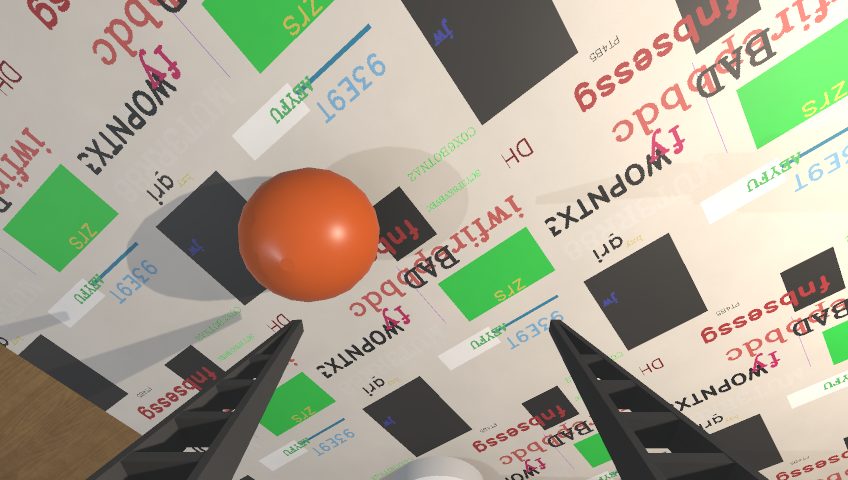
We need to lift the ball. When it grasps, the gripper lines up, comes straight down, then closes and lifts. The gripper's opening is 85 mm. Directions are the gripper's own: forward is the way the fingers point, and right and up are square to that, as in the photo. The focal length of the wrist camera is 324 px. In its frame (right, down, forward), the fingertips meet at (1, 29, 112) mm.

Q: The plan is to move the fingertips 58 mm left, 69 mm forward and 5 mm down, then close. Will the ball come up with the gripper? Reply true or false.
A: true

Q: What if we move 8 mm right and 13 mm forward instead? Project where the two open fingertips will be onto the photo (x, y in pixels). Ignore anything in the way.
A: (336, 303) and (558, 303)
